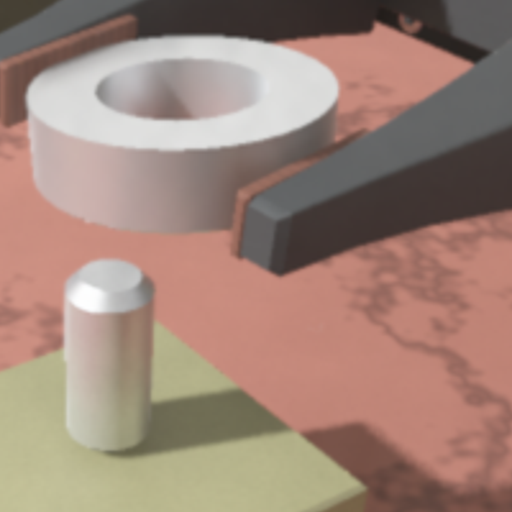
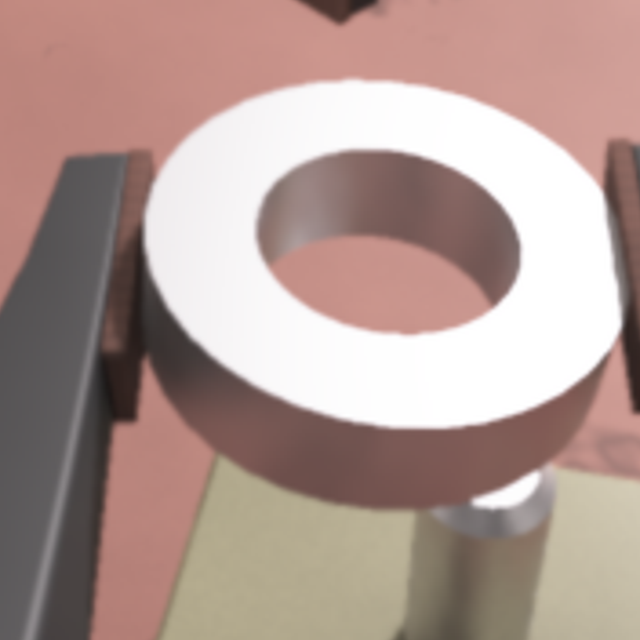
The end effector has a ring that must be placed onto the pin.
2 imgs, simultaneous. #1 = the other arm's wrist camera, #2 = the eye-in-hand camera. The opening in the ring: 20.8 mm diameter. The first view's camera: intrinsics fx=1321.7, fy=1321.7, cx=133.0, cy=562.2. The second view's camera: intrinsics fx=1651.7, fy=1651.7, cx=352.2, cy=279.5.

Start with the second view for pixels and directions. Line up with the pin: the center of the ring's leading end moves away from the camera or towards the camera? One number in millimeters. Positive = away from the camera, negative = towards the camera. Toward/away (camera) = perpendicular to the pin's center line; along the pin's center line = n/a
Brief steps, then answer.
The second view: leading end at x=373, y=326, pin at x=489, y=467
The first view: leading end at x=182, y=168, pin at x=110, y=275
Let g be the gap along the axis, d the offset away from the second view's camera, and s the offset to the right in the second view
s ≈ -11.0 mm
In the second view it looks 9.8 mm out along the axis: 0.63 g + 0.78 d + 0.05 s = 9.8
In the first view it looks 13.1 mm out along the axis: 0.86 g - 0.32 d + 0.4 s = 13.1
Solving: g = 19.4 mm, d = -2.4 mm
So: 2.4
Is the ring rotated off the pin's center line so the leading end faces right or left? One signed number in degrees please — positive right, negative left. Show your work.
Leading end at x=373, y=326
10 mm back along its center line: x=390, y=237
If it were straight, that would be at x=378, y=236
The difference has a component of 11.4 px right
At about 13.12 px/mm, that's 11.4 / 13.12 = 0.9 mm
Its back end leans asin(0.9 / 10) = 5° that way, so its leading end points left
So: -5
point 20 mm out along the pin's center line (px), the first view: x=112, y=137
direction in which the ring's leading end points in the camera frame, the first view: [0.04, 0.77, 0.64]
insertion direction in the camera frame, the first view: [-0.02, 0.73, 0.68]
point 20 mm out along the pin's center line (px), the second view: x=511, y=313
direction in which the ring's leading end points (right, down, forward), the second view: [-0.12, 0.70, 0.71]
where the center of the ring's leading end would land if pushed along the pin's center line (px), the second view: x=364, y=476
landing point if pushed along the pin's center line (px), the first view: x=175, y=303
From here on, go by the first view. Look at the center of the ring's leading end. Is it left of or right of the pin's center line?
right
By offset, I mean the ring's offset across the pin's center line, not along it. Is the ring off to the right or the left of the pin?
It's off to the right.
